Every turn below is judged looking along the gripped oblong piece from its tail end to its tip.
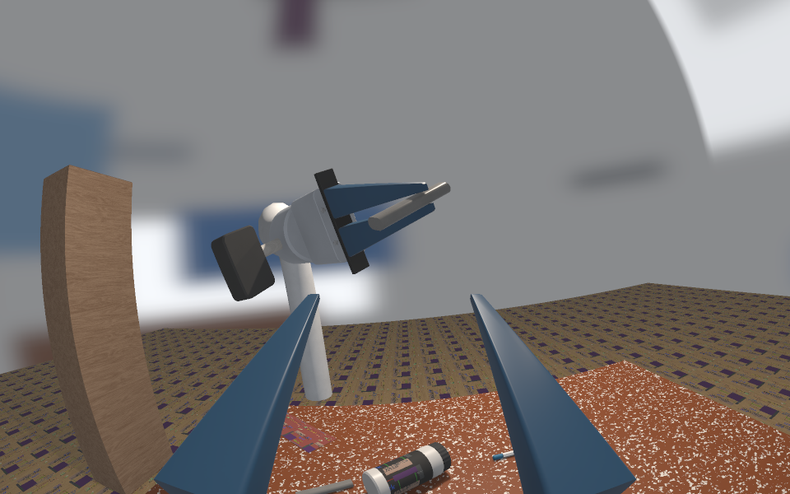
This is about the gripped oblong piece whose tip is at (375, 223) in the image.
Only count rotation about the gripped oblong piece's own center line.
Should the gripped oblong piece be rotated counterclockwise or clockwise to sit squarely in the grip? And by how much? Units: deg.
Clockwise, 16°
